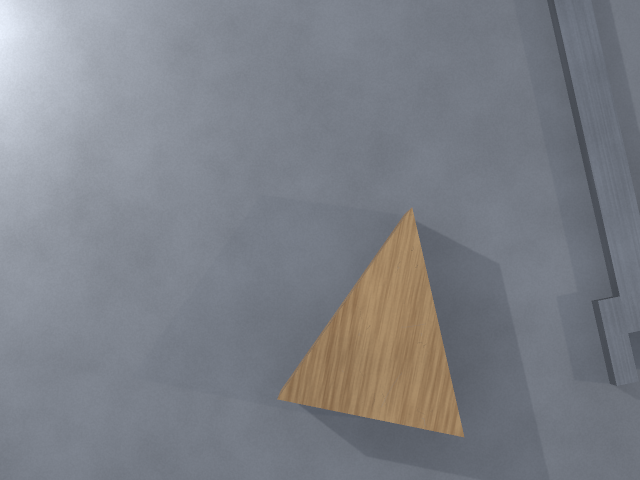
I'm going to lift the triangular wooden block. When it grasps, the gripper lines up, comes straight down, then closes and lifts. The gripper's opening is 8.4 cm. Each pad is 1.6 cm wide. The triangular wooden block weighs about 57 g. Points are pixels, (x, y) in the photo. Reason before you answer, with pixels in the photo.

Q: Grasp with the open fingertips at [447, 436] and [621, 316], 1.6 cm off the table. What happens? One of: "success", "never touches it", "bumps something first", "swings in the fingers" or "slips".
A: Way in: a finger hits the triangular wooden block at [439, 426].
Answer: bumps something first
